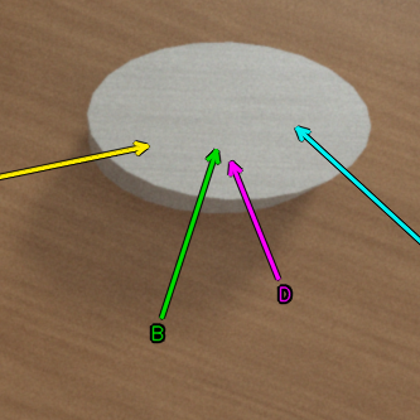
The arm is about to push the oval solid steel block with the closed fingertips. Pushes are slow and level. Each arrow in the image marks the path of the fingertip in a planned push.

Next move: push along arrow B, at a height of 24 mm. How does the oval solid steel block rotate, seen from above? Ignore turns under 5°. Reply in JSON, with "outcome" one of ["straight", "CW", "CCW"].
{"outcome": "straight"}
